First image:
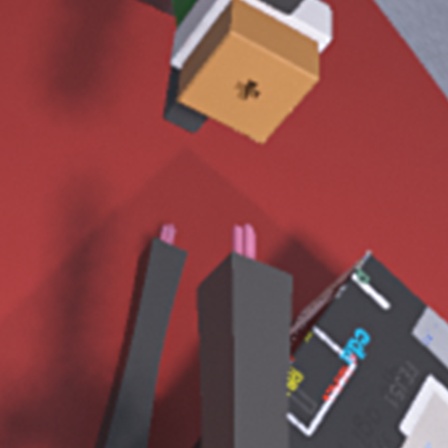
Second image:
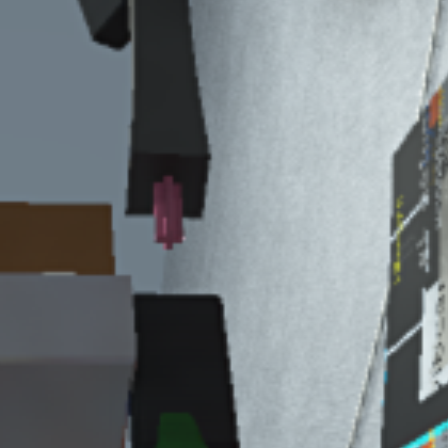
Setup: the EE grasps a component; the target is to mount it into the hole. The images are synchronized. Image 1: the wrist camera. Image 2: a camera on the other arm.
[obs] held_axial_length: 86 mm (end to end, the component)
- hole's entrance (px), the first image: [247, 90]
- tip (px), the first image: [243, 231]
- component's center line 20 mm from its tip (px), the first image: [244, 325]
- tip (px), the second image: [169, 240]
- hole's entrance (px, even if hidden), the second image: [37, 248]
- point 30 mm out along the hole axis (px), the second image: [35, 83]
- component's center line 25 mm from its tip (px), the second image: [164, 125]
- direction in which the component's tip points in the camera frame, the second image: [-0.07, 0.74, -0.67]
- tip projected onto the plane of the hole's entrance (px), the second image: [176, 309]
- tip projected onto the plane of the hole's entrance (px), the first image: [245, 187]

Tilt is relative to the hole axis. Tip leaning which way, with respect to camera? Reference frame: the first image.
Toward the camera.

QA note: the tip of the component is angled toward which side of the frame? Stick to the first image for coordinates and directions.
Left

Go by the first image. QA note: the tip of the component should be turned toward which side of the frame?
Right

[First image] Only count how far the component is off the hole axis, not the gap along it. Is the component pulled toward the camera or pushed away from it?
pushed

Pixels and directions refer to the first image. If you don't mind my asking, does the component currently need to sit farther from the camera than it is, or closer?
closer

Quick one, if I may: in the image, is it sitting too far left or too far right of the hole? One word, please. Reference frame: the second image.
right

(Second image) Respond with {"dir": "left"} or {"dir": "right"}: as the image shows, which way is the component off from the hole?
{"dir": "right"}
